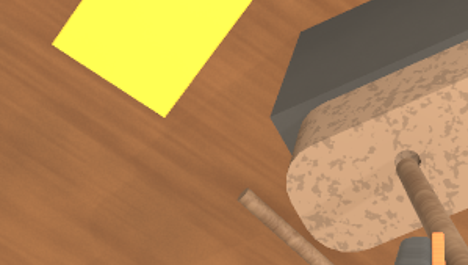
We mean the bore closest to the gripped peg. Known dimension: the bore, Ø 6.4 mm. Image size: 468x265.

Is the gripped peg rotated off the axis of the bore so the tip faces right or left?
Left
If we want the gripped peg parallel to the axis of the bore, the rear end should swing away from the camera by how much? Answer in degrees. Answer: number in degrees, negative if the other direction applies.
15
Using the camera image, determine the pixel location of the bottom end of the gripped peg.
(407, 168)
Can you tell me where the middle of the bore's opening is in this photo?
(407, 161)
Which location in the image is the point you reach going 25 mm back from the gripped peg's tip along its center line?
(427, 205)
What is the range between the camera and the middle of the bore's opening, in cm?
21.3 cm
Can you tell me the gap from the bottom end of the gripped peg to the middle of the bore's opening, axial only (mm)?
4.0
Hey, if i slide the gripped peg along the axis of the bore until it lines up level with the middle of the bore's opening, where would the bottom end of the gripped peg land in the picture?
(407, 159)
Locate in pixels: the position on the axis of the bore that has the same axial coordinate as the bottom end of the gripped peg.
(407, 170)
